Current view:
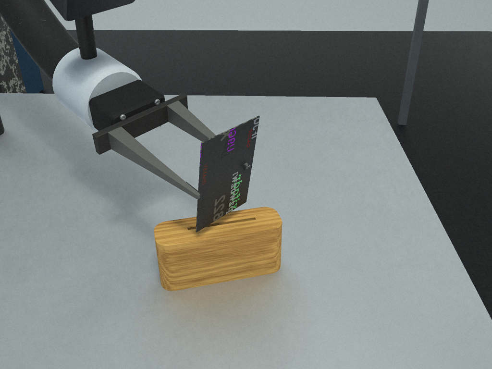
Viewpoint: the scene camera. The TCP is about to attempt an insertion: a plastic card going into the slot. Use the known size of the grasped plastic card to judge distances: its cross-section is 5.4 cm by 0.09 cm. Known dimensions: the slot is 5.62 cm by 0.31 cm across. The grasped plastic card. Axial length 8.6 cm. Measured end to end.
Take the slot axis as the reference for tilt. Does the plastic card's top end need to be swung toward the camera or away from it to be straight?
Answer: The top end needs to be swung away from the camera.

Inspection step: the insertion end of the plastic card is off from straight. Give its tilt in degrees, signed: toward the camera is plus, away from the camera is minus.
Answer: -12°

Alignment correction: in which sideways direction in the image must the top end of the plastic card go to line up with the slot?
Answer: Left

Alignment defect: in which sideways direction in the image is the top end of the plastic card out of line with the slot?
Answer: Right

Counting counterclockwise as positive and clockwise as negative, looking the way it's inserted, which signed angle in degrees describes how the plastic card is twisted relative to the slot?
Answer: 31°

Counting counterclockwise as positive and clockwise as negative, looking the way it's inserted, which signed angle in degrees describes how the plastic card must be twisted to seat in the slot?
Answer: -31°

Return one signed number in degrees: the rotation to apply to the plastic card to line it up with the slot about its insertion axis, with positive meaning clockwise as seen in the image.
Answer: 31
